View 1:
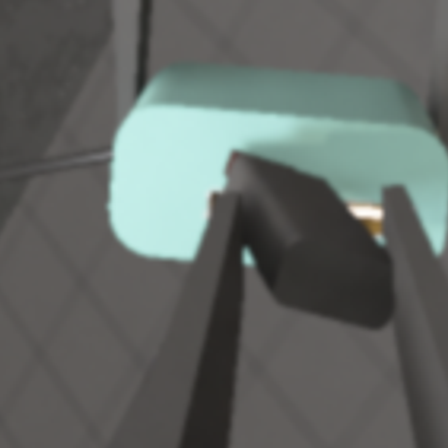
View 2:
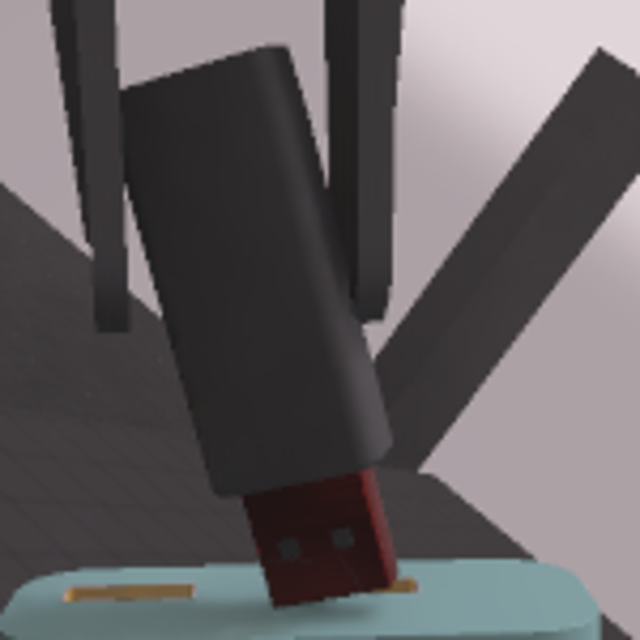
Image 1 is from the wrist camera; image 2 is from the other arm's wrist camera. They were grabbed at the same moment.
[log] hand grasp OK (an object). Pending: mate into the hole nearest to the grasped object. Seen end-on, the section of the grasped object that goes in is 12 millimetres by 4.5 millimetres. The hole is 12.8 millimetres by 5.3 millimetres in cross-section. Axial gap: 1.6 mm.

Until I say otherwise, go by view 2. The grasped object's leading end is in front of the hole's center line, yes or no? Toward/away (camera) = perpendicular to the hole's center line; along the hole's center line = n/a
Yes
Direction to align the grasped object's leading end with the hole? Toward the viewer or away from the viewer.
Away
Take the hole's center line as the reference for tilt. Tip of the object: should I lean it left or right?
Left.
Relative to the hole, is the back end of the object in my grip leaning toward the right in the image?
No
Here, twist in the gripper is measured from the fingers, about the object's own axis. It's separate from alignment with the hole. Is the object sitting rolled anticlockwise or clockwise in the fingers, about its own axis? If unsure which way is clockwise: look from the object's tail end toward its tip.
Clockwise
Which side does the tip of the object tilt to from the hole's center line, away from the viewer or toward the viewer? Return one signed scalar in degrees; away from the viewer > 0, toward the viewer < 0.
0.7
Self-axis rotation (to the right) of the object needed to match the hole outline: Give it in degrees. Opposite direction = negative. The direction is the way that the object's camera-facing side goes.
15.3
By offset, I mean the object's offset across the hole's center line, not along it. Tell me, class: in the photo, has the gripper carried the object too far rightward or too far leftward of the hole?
It has carried it too far leftward.
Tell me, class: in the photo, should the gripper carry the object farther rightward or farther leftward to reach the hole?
It should carry it farther rightward.
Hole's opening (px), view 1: [245, 208]
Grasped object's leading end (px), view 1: [259, 169]
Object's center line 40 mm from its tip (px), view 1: [320, 257]
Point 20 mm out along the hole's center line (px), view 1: [239, 250]
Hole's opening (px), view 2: [353, 586]
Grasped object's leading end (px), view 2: [336, 592]
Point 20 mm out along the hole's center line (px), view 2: [349, 389]
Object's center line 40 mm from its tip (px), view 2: [224, 177]
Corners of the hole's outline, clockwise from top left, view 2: [289, 581], [414, 578], [418, 592], [289, 595]
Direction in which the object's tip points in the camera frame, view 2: [0.26, 0.94, 0.22]
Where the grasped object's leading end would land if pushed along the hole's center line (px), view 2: [337, 607]
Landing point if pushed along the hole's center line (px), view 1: [260, 167]
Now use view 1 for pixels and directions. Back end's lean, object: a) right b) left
a
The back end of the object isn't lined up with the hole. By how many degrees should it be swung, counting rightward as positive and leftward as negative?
-13.5°
